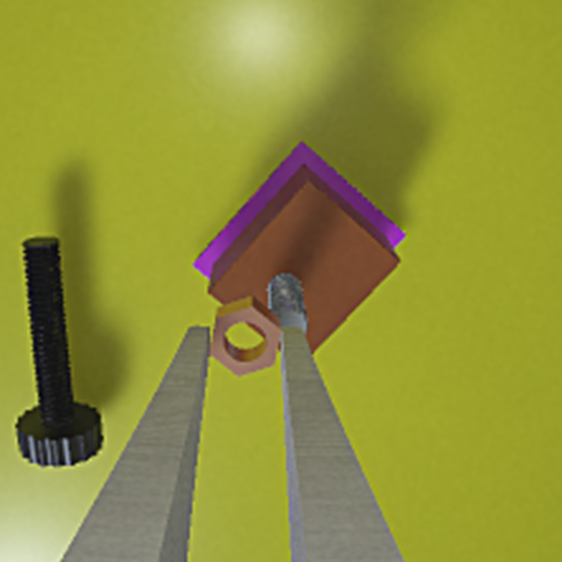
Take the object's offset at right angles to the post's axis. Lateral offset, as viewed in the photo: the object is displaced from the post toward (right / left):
Left
